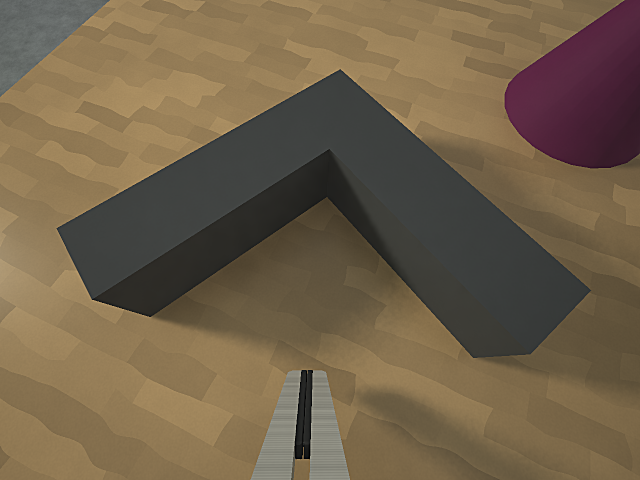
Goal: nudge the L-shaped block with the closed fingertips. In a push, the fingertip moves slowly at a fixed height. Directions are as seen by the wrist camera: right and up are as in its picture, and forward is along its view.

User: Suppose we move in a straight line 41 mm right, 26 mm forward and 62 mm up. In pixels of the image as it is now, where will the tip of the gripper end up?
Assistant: (406, 203)

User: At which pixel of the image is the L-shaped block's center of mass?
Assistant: (323, 208)

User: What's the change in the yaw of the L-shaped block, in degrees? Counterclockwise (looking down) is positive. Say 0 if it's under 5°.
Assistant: 19
